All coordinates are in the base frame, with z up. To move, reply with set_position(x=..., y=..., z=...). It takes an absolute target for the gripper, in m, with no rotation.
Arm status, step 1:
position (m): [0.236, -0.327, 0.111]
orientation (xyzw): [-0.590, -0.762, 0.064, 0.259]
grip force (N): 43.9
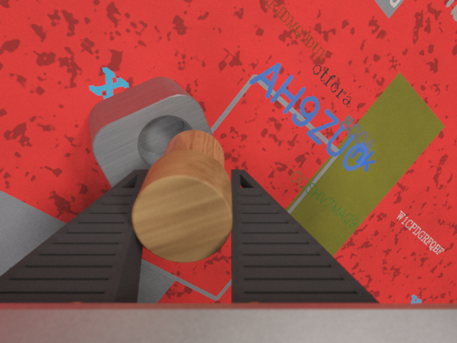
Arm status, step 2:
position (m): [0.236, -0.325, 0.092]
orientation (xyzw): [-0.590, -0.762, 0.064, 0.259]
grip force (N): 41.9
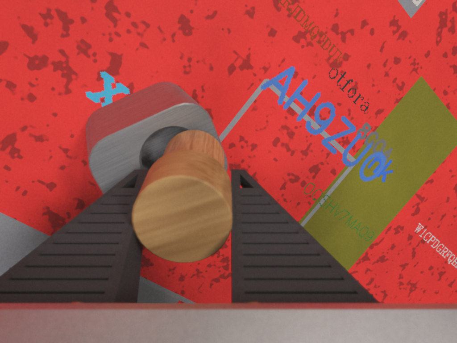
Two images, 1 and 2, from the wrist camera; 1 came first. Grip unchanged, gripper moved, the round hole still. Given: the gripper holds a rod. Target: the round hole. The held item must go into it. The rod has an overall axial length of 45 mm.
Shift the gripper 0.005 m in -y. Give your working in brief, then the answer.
Now at [0.236, -0.325, 0.092]
Move by [0.000, -0.005, 0.000]
x: 0.236 + 0.000 = 0.236
y: -0.325 - 0.005 = -0.330
z: 0.092 + 0.000 = 0.092
=> set_position(x=0.236, y=-0.330, z=0.092)
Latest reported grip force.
41.9 N
